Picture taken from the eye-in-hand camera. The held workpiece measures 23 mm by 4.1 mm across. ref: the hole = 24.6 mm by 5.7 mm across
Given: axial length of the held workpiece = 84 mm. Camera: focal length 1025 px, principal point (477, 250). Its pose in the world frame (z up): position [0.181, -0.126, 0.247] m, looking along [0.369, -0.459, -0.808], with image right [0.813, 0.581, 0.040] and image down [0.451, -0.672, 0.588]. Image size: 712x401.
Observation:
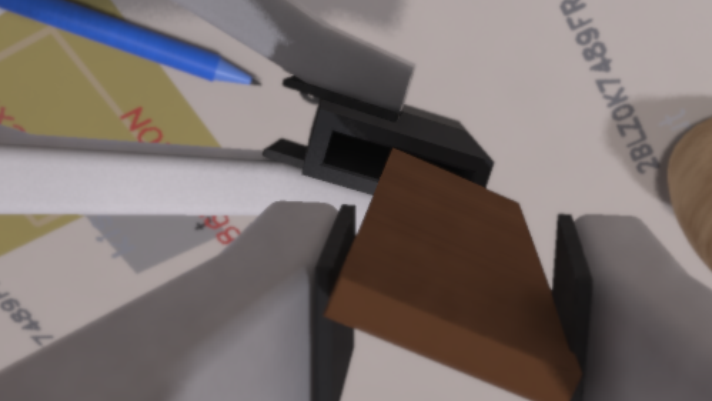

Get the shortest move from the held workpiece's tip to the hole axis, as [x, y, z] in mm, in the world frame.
[-8.8, -2.4, -0.4]

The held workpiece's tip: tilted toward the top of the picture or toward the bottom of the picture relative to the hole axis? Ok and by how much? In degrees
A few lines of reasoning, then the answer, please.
Tip at (451, 186)
50 mm back along its center line: (452, 255)
If it were straight, that would be at (495, 265)
The difference has a component of 11.1 px toward the top of the picture
At about 8.03 px/mm, that's 11.1 / 8.03 = 1.4 mm
Its rear end leans asin(1.4 / 50) = 2° that way, so its tip points toward the bottom of the picture
So: 2 degrees down

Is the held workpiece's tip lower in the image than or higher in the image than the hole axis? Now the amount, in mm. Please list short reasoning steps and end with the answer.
Tip at (451, 186), hole at (399, 168)
Gap along the axis ≈ 1.3 mm
Pushed straight in, it lands at (450, 184)
Its miss has a component of 17.6 px toward the bottom of the picture
Scale that way ≈ 5.88 px/mm
Offset = 17.6 / 5.88 = 3.0 mm
So: 3.0 mm lower

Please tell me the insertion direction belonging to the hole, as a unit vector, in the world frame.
[0.14, -0.35, -0.93]

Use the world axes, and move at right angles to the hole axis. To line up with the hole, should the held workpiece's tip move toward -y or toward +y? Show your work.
Move to the right ≈ -8.7 mm, along [0.84, 0.54, -0.08]
Move toward the bottom of the picture ≈ -3.0 mm, along [0.53, -0.77, 0.36]
y: -8.7 × 0.54 + -3.0 × -0.77 = -2.4 mm
So: -y

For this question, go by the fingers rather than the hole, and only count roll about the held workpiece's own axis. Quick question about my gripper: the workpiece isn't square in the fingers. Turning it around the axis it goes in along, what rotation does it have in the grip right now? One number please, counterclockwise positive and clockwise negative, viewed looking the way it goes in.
-21°

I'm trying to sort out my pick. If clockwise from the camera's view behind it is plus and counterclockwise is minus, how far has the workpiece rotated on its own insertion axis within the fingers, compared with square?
21°

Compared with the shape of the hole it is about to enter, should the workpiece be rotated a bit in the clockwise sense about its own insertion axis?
No

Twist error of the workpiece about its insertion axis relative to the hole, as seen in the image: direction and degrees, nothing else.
clockwise 6°

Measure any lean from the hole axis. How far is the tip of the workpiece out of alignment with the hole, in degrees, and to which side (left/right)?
6 degrees, right

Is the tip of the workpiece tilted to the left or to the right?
The tip is tilted to the right.
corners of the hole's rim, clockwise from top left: (332, 130), (473, 173), (463, 205), (322, 163)
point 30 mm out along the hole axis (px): (410, 206)
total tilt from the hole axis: 6 degrees
